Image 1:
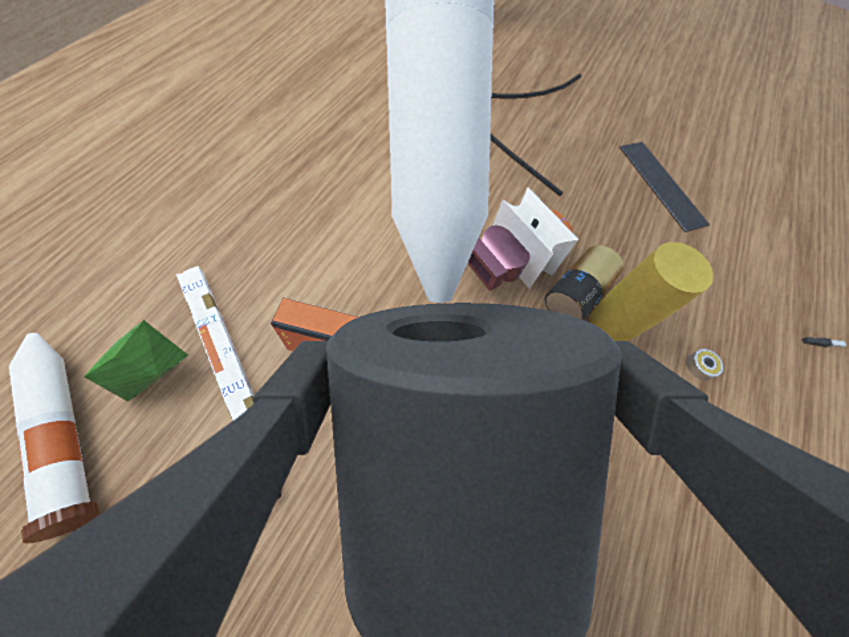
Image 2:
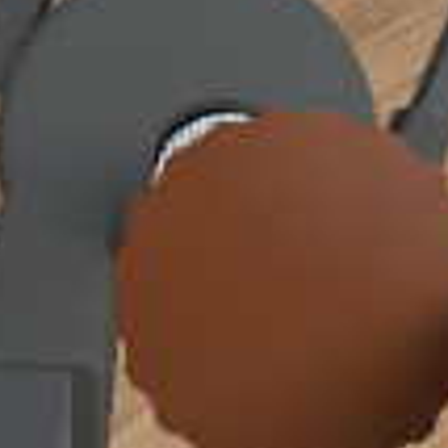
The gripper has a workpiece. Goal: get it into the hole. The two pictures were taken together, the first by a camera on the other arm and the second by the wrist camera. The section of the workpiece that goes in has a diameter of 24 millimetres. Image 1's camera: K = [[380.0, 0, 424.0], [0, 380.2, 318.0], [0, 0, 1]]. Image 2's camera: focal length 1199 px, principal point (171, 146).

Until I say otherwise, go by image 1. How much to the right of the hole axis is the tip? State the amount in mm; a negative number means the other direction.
0
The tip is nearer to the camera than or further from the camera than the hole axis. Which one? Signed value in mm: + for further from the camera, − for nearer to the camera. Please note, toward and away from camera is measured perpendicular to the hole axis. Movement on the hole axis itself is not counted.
0
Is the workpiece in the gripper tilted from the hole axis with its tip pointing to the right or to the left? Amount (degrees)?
0 degrees
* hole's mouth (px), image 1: (439, 326)
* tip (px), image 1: (440, 300)
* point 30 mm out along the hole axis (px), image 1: (439, 211)
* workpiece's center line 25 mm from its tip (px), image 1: (439, 201)
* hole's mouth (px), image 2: (217, 175)
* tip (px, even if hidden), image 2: (219, 176)
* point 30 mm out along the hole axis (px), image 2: (226, 189)
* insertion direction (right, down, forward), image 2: [-0.01, -0.05, 1.00]
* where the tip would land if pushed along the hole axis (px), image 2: (217, 173)
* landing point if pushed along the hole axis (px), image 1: (440, 326)
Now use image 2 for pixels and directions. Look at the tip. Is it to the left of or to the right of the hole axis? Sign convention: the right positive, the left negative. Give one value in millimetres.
0
